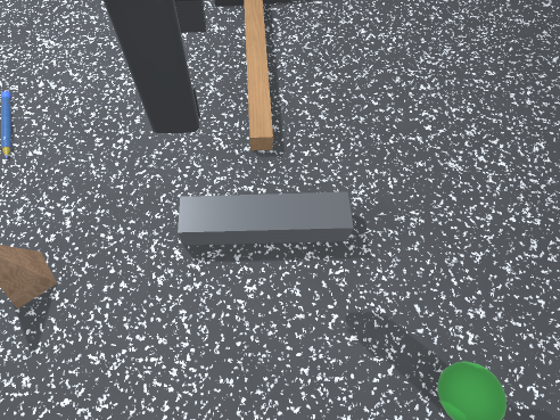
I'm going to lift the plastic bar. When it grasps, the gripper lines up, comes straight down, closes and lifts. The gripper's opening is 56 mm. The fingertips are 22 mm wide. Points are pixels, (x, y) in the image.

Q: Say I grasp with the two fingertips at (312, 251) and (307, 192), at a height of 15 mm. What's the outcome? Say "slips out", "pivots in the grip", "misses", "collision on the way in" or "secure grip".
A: secure grip
